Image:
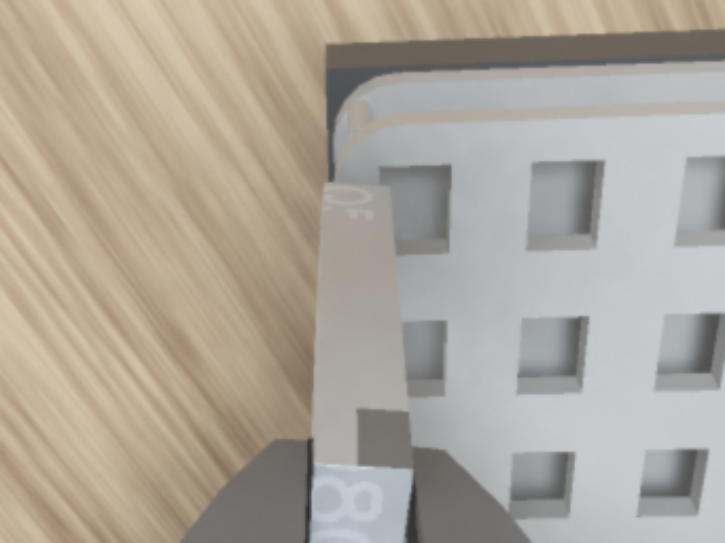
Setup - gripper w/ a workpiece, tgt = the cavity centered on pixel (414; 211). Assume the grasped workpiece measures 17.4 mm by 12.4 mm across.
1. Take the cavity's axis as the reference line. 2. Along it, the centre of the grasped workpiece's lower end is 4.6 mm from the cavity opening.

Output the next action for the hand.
Turn the workpiece 5° counterclockwise, as seen from its back end. Move the workpiece 12.1 mm right. Then slide it straight in.
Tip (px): [353, 226]
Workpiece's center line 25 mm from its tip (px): [354, 287]
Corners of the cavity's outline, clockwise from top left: [378, 166], [451, 164], [449, 253], [379, 255]
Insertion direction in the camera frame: [0.03, -0.53, 0.85]
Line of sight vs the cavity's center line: 24°
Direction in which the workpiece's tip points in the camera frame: [0.04, -0.53, 0.85]
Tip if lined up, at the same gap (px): [416, 221]
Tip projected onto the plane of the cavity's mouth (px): [352, 216]
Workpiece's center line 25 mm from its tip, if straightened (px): [355, 286]
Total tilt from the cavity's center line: 1°
